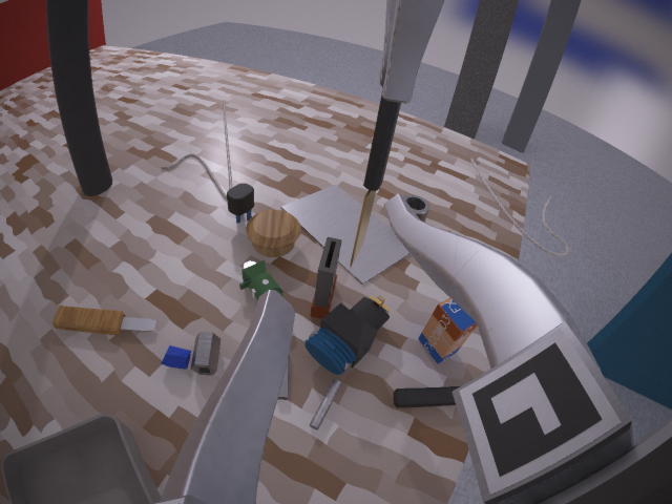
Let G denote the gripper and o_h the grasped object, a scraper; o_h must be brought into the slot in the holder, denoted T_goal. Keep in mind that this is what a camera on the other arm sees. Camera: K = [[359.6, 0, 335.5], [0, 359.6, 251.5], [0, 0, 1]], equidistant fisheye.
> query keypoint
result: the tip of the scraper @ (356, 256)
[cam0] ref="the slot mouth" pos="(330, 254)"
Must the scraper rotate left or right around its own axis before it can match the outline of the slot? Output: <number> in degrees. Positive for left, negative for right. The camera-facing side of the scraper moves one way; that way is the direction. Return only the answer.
-13
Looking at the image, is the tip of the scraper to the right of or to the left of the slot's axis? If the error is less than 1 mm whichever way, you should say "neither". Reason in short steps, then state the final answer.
Tip at (356, 256), slot at (330, 254)
Gap along the axis ≈ 2.6 mm
Pushed straight in, it lands at (355, 258)
Its miss has a component of 25.7 px right
Scale that way ≈ 1.27 px/mm
Offset = 25.7 / 1.27 = 20.2 mm
Final answer: Right
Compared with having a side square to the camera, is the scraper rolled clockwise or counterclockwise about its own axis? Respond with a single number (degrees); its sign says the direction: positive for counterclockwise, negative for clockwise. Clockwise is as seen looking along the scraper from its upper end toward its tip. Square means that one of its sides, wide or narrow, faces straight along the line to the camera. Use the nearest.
-11
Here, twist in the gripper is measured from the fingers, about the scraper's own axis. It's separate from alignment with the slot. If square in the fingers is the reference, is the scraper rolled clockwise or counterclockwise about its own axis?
Clockwise
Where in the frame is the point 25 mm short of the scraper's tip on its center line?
(361, 233)
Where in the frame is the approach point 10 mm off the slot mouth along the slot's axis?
(331, 245)
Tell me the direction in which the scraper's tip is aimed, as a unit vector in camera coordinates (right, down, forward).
[-0.12, 0.69, 0.71]
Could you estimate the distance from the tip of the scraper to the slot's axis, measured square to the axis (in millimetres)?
20.3
